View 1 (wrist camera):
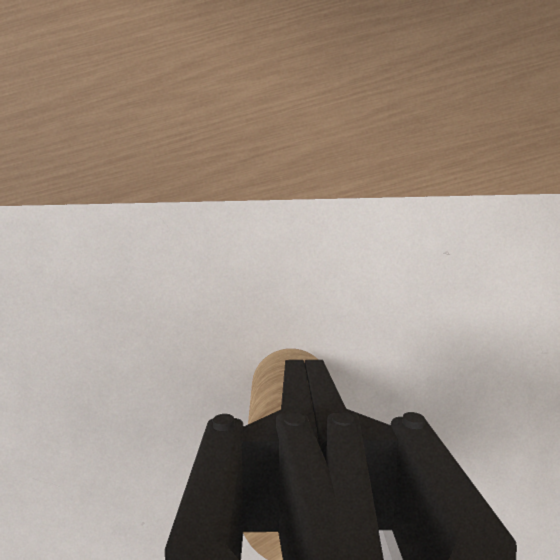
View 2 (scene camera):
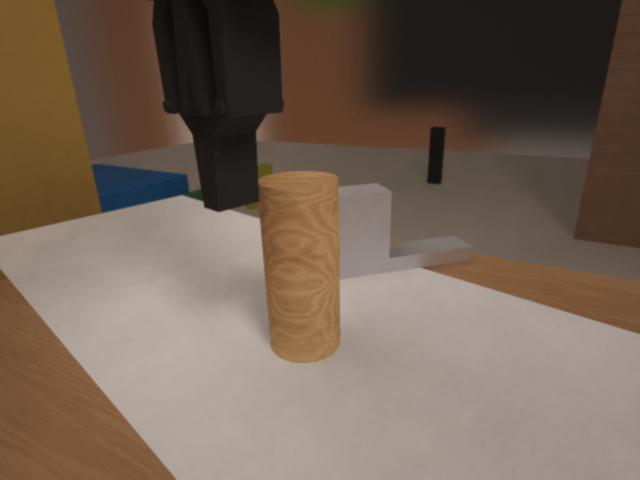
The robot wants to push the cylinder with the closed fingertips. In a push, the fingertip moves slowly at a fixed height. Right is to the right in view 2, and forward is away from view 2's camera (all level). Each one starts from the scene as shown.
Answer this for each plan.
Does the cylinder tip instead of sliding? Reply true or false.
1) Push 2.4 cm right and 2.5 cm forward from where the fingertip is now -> true
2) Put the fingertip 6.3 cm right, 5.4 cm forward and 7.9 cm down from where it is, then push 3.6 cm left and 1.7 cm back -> false
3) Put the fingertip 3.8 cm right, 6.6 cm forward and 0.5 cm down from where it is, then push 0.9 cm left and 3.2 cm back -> true
